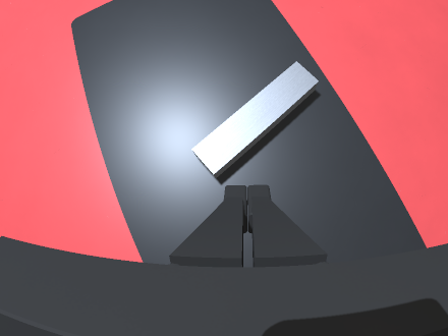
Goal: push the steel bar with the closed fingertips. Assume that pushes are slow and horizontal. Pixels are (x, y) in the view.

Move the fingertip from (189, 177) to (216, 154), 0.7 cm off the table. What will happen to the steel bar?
It slides along with almost no turn.
